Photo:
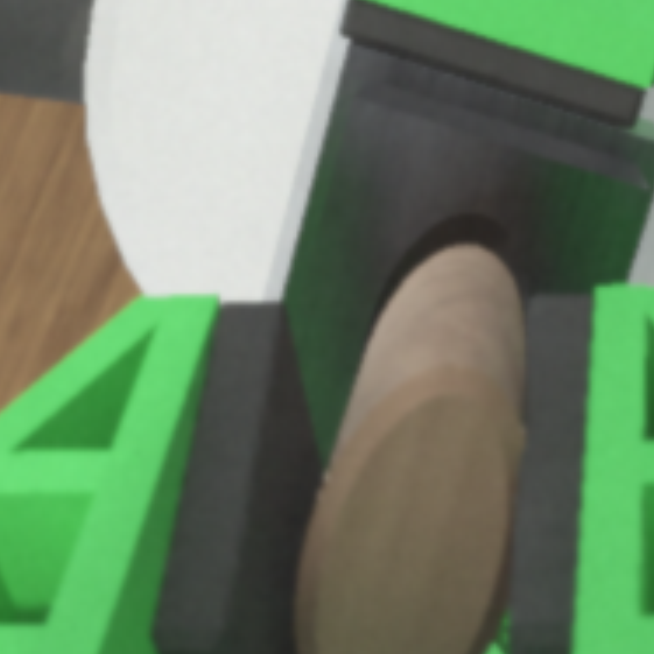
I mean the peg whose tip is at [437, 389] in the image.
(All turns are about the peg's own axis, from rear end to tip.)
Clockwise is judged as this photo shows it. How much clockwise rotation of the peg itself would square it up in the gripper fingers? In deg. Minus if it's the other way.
-19
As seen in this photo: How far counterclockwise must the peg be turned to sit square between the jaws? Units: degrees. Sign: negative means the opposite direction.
19
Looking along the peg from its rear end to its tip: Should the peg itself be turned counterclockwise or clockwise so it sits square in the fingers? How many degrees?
counterclockwise, 19°
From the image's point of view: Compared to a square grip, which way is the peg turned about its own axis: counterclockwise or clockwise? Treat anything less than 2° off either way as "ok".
clockwise
